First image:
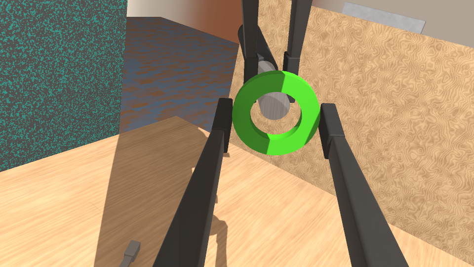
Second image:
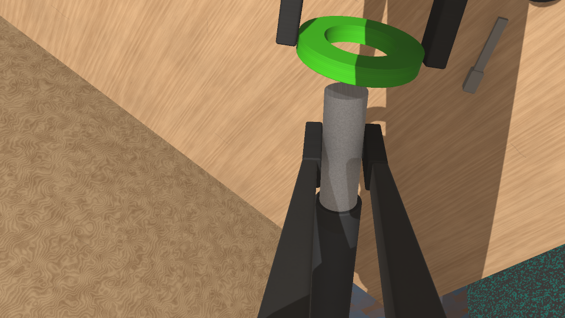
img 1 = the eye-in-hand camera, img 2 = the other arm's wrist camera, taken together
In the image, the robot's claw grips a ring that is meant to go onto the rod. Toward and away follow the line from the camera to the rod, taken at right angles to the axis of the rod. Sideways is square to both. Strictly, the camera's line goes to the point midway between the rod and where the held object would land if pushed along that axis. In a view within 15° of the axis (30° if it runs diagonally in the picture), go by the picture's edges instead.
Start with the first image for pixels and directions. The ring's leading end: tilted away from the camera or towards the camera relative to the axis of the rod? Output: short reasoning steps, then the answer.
If it were straight, the ring would be seen about 29° from end-on
It's seen about 22° from end-on
Its rear end leans 29 - 22 = 7° towards the camera, so its leading end points away from the camera
Answer: away
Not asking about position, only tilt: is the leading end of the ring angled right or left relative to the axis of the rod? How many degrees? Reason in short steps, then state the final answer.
Leading end at x=275, y=111
10 mm back along its center line: x=275, y=118
If it were straight, that would be at x=278, y=120
The difference has a component of 1.8 px left
At about 1.93 px/mm, that's 1.8 / 1.93 = 0.9 mm
Its rear end leans asin(0.9 / 10) = 5° that way, so its leading end points right
Answer: 5 degrees right
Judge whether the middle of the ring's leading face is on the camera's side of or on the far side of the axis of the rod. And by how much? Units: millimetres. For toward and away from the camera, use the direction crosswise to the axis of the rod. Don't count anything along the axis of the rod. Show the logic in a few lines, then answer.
The first image: leading end at x=275, y=111, rod at x=275, y=106
The second image: leading end at x=356, y=57, rod at x=346, y=90
Let g be the gap along the axis, d the offset away from the first image's camera, and s the offset to the right in the first image
s ≈ -0.9 mm
In the first image it looks 2.7 mm out along the axis: 0.47 g + 0.88 d = 2.7
In the second image it looks 12.6 mm out along the axis: 0.92 g + 0.36 d - 0.17 s = 12.6
Solving: g = 15.6 mm, d = -5.3 mm
Answer: 5.3 mm to the camera's side
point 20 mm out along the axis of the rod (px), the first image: x=280, y=123
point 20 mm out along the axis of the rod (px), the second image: x=350, y=41
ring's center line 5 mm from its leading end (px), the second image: x=360, y=44
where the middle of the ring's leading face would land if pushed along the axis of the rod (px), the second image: x=353, y=95
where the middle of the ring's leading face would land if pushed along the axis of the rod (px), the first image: x=271, y=99
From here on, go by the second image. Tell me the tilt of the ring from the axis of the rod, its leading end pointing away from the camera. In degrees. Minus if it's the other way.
5
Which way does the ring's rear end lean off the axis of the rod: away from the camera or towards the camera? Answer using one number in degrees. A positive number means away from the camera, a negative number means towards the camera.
-5
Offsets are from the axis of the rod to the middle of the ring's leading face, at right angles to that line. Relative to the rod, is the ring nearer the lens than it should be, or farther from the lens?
Nearer
